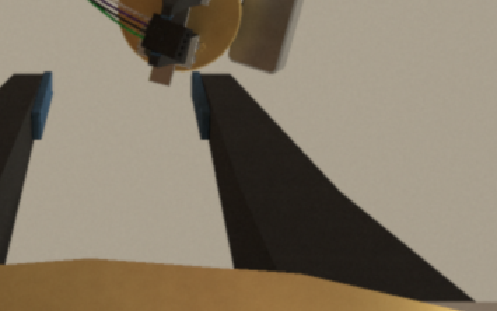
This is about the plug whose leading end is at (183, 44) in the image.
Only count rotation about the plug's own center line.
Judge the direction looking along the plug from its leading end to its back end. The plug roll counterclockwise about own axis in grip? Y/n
No
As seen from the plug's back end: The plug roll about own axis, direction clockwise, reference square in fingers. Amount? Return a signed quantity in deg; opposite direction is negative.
-10.9
